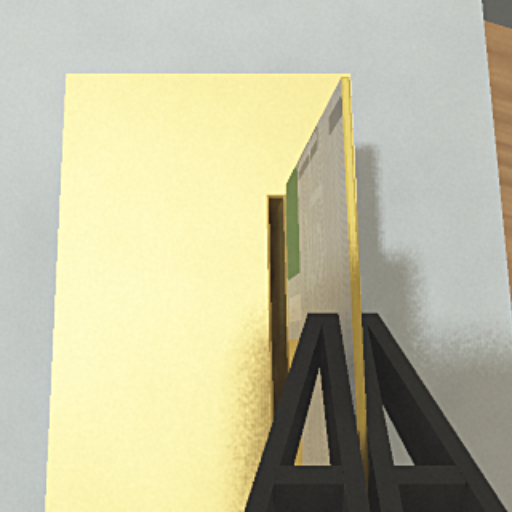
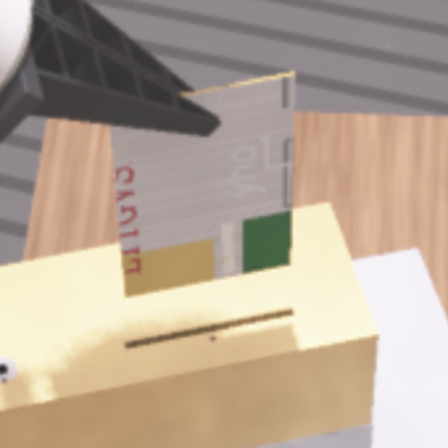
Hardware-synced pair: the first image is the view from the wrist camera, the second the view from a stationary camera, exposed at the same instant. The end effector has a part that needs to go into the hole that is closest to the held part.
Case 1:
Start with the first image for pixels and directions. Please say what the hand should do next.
It's lined up and straight, so guide it straight in.
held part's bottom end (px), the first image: (292, 352)
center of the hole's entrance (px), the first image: (279, 351)
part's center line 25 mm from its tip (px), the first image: (304, 354)
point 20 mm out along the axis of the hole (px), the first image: (287, 352)
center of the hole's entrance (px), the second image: (209, 327)
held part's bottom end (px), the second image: (208, 281)
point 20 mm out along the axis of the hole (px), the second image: (208, 289)
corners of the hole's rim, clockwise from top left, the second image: (124, 341), (291, 307), (293, 314), (126, 348)
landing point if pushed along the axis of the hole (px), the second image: (209, 329)
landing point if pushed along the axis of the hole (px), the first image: (282, 351)
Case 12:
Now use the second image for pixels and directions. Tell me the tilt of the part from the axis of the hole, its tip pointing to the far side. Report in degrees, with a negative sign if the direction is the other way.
0
